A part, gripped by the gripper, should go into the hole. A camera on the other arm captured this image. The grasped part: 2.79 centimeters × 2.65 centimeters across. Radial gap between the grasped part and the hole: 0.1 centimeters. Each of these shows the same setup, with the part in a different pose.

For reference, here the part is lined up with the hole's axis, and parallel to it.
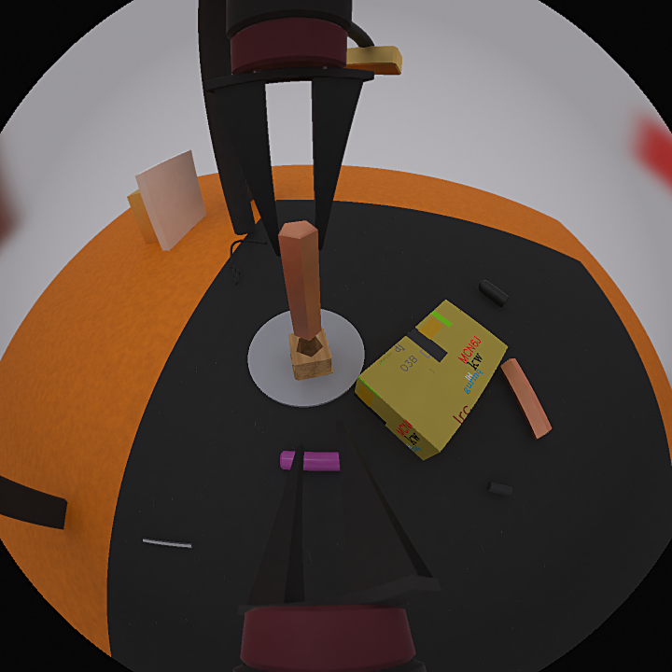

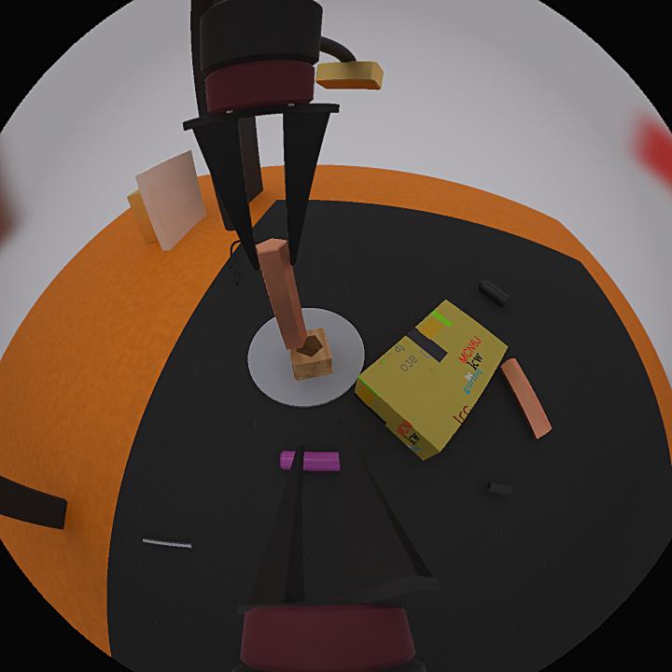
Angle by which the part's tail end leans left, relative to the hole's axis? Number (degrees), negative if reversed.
4.1

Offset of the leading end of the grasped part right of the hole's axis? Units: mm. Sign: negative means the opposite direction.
-14.6
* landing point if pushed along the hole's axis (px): (295, 345)
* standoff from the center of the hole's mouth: 7.1 mm

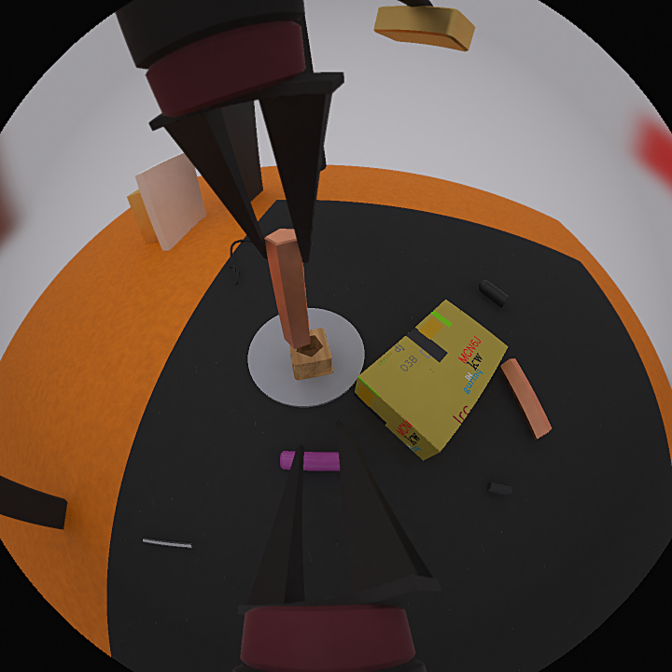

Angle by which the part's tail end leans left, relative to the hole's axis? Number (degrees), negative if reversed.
0.0

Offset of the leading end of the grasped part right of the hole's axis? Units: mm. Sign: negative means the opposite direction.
-9.9
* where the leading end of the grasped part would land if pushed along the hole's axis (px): (300, 350)
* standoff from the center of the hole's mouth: 21.5 mm

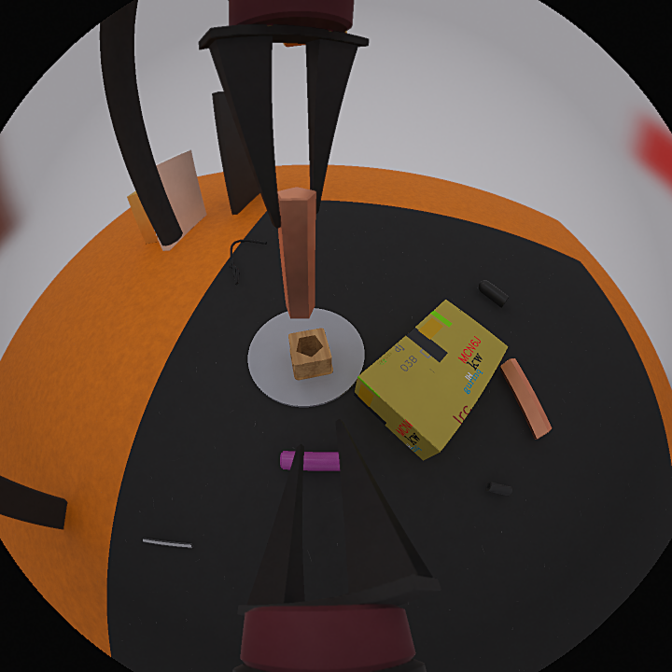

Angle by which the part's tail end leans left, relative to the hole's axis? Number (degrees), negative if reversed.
-2.4

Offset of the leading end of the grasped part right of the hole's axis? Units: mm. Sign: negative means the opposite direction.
-4.4
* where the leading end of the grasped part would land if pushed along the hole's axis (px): (304, 343)
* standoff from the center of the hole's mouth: 52.5 mm

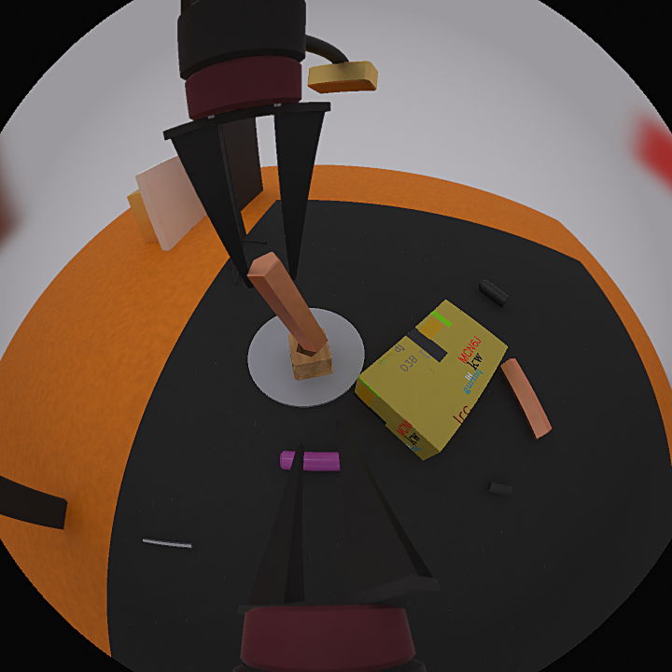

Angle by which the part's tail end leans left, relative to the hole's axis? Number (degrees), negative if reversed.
18.1

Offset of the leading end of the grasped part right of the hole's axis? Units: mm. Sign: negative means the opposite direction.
7.4
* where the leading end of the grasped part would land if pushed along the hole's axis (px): (315, 347)
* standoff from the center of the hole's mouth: 9.2 mm

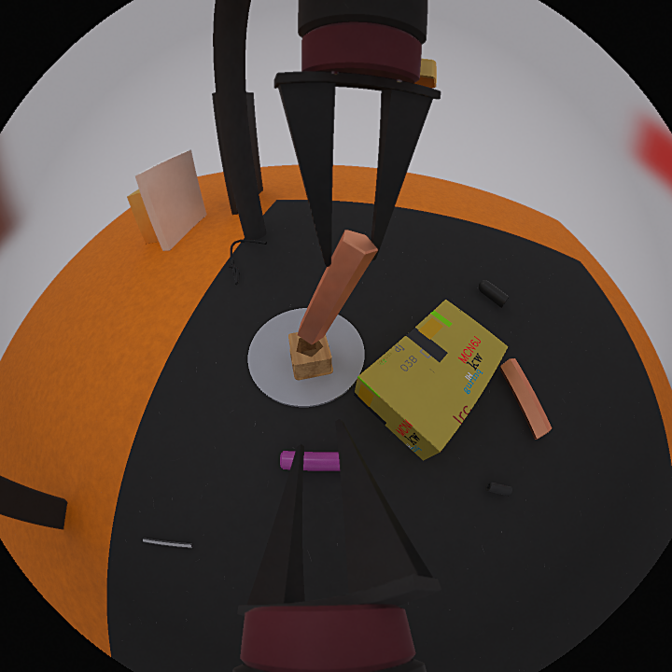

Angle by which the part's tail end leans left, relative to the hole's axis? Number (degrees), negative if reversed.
-20.8

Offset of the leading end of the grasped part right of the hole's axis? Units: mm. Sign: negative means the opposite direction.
2.2
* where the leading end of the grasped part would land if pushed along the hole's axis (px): (311, 348)
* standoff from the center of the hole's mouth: 27.6 mm

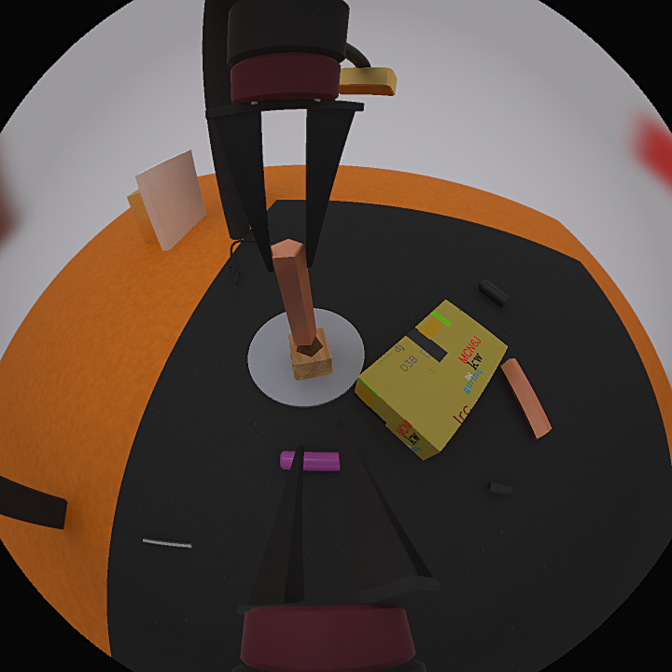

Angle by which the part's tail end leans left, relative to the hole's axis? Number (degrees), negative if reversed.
3.0

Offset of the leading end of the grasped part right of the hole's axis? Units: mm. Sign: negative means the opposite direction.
-4.1
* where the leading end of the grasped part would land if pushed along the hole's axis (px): (304, 341)
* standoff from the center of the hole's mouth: 7.8 mm

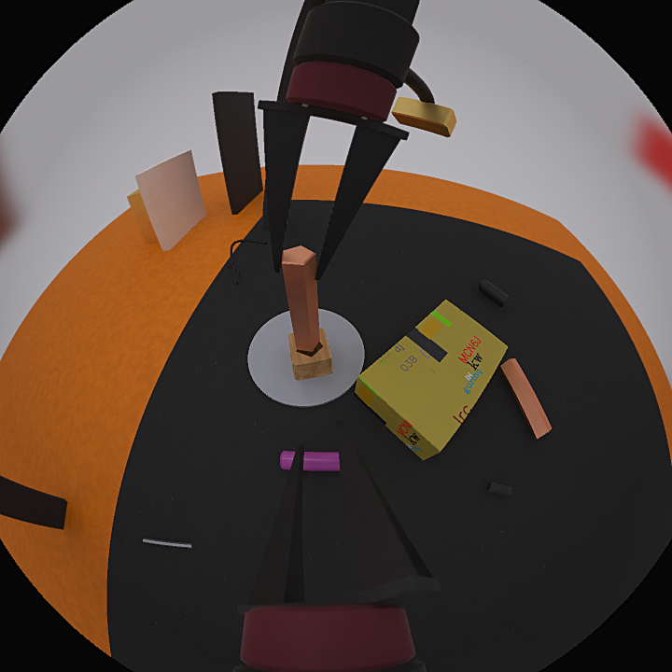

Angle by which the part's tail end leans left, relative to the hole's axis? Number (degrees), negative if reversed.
0.0

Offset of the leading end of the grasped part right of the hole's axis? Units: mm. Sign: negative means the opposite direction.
-2.0
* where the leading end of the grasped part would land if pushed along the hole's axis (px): (307, 343)
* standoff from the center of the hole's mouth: 2.4 mm
